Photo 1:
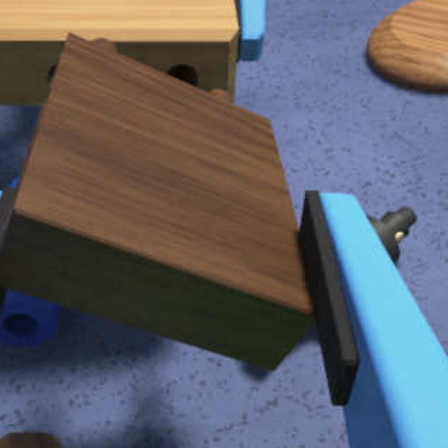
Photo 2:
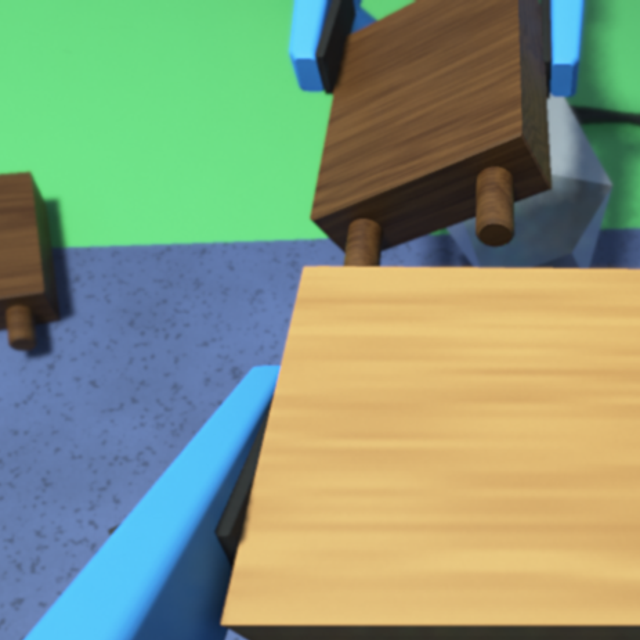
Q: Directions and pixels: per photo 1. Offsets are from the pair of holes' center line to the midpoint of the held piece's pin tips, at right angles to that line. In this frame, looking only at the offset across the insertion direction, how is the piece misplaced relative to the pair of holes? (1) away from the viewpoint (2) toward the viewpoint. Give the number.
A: 2
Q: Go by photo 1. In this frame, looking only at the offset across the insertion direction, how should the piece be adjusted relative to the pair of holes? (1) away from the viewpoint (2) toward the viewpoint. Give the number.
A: 1
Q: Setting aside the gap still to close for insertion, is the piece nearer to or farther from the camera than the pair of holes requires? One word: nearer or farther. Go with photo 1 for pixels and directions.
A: nearer
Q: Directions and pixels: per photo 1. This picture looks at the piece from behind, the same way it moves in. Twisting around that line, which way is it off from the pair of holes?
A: Clockwise.
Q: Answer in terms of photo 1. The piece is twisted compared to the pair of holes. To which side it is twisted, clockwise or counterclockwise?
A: Clockwise
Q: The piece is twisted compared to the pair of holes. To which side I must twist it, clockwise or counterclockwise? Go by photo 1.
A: Counterclockwise
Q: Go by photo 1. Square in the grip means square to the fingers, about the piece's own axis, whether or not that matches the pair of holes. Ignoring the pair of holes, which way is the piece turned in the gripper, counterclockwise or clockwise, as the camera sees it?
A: It's turned clockwise in the gripper.
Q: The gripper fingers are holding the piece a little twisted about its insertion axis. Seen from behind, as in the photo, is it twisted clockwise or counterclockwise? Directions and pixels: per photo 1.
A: Clockwise
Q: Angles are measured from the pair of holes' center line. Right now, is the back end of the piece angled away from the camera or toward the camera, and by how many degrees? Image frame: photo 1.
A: Toward the camera, 2 degrees
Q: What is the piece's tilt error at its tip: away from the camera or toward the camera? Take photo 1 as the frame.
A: The tip is off by 2° away from the camera.
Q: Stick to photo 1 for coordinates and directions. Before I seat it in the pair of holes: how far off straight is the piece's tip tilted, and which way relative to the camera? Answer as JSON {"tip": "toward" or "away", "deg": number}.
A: {"tip": "away", "deg": 2}
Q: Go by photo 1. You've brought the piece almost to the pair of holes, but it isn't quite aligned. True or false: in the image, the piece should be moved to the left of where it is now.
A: True
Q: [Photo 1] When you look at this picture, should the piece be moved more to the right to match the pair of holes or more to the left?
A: left
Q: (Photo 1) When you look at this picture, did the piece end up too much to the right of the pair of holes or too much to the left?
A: right
